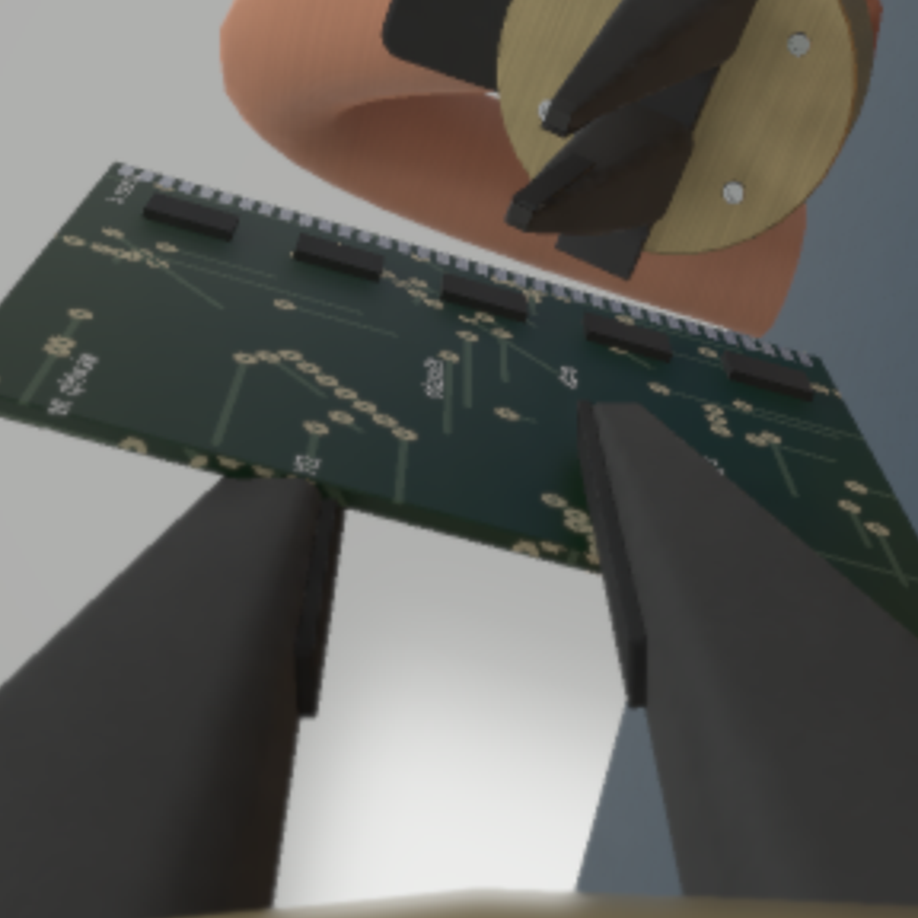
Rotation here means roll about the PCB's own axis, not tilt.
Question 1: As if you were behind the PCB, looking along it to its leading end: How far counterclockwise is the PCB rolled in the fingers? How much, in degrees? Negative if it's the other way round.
-18
